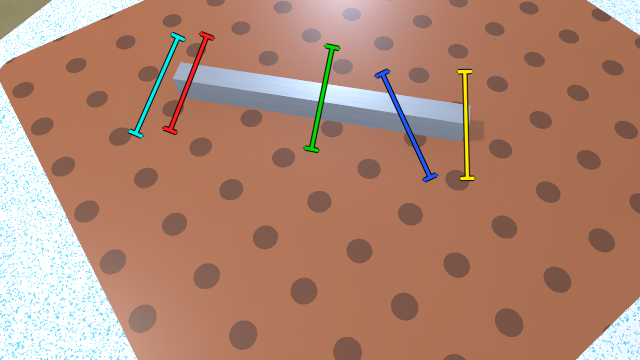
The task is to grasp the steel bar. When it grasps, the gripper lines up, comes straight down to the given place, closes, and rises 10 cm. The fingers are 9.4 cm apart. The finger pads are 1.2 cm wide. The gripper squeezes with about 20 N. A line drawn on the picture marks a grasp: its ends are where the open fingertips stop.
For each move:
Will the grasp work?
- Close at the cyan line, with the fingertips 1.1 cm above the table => No.
